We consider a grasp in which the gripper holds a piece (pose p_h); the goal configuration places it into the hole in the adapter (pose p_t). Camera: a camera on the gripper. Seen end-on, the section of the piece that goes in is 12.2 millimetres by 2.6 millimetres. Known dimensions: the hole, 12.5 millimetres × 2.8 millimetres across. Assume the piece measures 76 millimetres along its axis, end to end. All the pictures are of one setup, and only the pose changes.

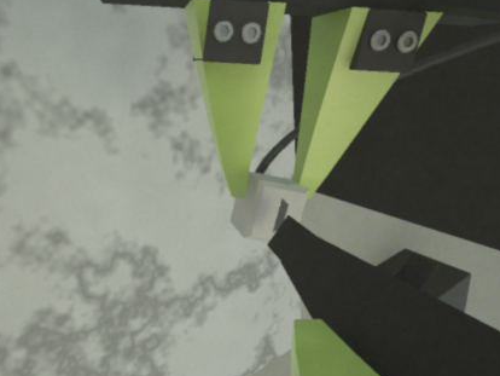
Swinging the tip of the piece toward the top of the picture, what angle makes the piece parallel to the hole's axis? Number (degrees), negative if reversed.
0
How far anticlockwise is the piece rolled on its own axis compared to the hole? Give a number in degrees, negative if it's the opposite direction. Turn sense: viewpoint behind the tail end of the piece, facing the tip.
-20
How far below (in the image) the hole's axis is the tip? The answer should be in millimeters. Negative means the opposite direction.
3.0
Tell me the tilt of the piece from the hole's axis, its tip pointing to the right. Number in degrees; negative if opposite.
2

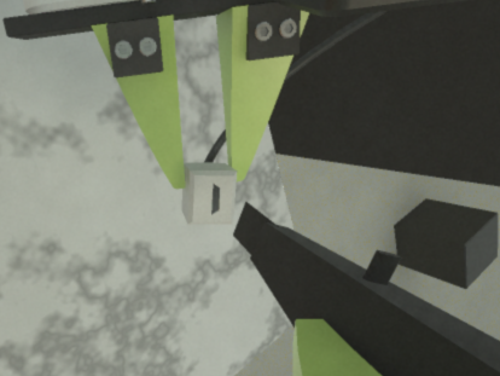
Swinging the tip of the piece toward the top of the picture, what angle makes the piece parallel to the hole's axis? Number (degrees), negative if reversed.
-5
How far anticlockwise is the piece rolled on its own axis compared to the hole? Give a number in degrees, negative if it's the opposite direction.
-16
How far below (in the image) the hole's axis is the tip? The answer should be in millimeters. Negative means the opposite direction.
0.3
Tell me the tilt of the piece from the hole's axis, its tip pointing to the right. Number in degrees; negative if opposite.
-8

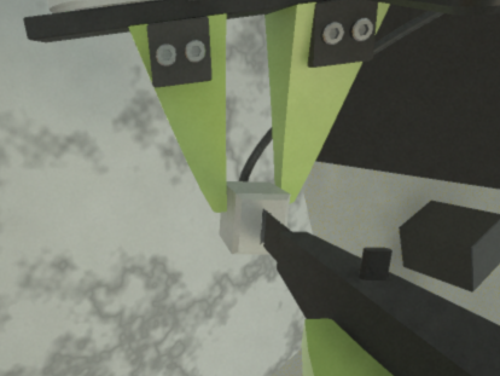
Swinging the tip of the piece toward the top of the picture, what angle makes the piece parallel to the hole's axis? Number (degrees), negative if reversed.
0
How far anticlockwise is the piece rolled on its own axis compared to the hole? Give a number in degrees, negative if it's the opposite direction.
0
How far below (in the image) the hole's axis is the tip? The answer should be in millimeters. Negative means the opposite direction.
0.0
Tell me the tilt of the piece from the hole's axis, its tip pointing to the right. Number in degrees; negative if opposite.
0
